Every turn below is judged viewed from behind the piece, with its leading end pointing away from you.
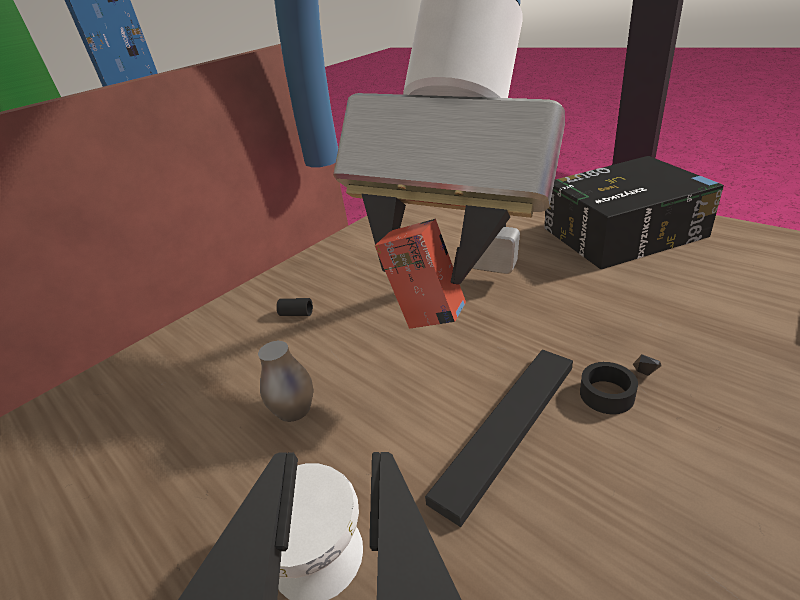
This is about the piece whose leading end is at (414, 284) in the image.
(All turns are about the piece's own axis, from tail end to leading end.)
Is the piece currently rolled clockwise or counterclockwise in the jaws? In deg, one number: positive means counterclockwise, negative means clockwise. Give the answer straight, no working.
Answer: -22
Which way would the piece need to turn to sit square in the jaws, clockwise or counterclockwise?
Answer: Counterclockwise
